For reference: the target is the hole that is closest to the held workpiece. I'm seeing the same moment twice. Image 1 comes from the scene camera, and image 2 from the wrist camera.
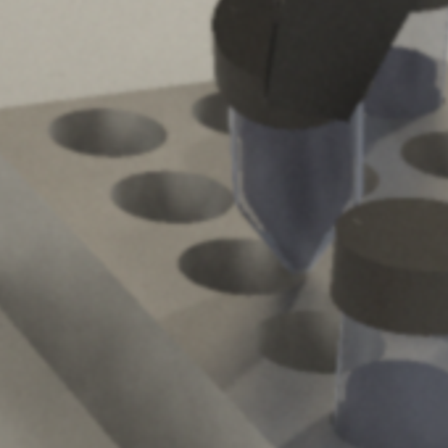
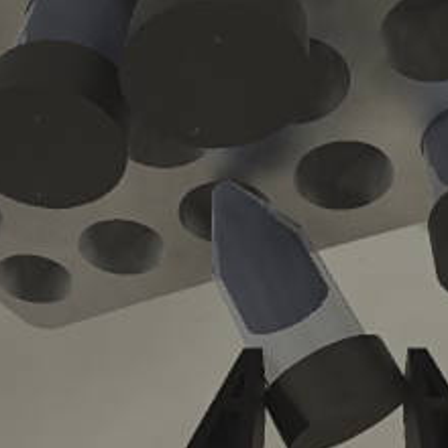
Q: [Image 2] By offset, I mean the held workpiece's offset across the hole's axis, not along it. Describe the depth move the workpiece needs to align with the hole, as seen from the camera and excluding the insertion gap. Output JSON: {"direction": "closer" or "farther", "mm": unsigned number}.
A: {"direction": "farther", "mm": 11.0}
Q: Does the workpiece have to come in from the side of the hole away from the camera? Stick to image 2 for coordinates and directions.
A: No
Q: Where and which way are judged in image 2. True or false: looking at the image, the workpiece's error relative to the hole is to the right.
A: False
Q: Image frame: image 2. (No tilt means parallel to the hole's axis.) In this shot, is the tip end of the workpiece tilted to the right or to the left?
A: It's tilted to the left.
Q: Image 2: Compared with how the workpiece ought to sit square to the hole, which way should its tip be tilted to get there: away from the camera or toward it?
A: Away from the camera
